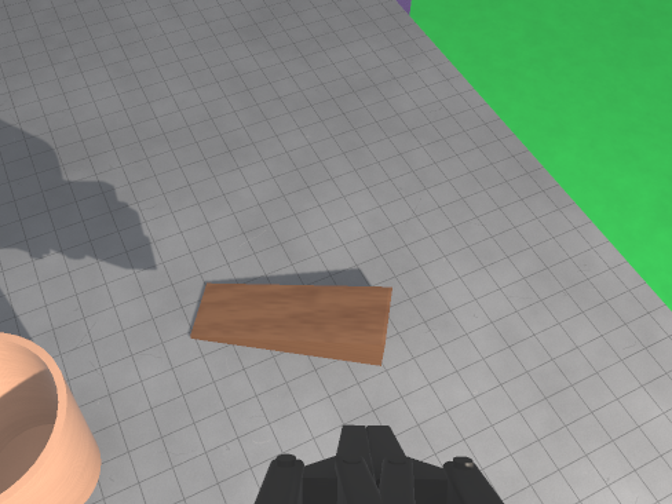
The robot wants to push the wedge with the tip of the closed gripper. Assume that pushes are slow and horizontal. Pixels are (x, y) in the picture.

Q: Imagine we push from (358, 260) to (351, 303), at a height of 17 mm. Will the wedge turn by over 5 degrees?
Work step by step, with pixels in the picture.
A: In the picture, it goes mostly down.
The center of mass is at (315, 320). Projected to the push's height, it's at (315, 313).
The push's line passes right of the center of mass.
Pushing down, right of the center of mass, turns it clockwise.
Answer: Yes.
